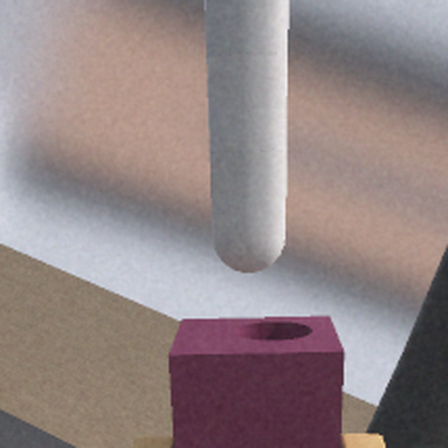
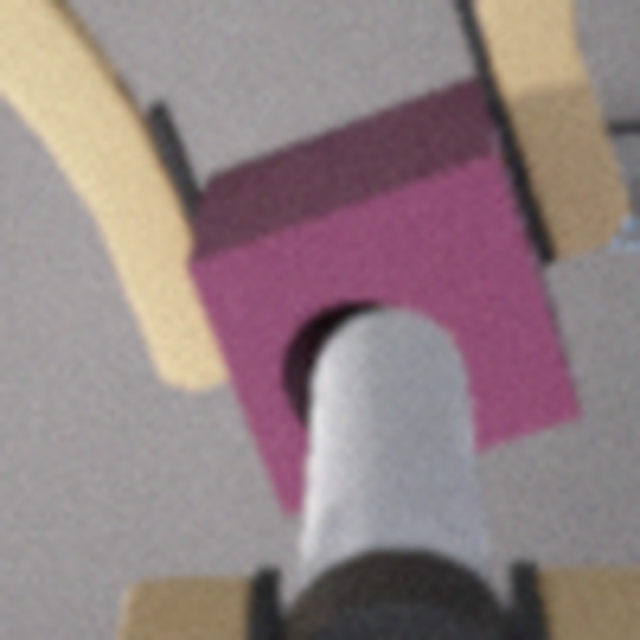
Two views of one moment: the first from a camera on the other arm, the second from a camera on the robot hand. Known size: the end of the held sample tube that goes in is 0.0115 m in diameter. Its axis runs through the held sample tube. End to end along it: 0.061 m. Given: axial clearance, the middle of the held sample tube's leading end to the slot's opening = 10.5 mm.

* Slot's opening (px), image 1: [274, 330]
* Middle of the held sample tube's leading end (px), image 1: [249, 271]
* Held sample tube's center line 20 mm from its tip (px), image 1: [247, 133]
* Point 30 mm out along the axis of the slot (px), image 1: [274, 136]
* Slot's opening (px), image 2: [357, 374]
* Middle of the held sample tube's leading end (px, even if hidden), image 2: [391, 362]
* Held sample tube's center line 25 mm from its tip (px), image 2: [393, 478]
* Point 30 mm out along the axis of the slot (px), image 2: [356, 509]
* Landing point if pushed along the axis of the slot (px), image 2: [390, 322]
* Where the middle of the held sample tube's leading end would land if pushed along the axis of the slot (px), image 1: [250, 336]
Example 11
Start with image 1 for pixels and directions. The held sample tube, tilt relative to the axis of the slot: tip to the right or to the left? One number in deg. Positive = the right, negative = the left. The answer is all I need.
0
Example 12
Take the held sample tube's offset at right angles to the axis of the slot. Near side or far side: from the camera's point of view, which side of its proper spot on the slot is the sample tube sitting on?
Near side
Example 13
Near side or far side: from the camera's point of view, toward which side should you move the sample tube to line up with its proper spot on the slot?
Far side
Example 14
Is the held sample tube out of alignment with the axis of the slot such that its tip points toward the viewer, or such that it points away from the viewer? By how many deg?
0°
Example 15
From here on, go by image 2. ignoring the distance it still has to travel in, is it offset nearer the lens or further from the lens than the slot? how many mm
nearer the lens, 4.5 mm
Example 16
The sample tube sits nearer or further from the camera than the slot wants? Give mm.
Nearer, 4.5 mm.
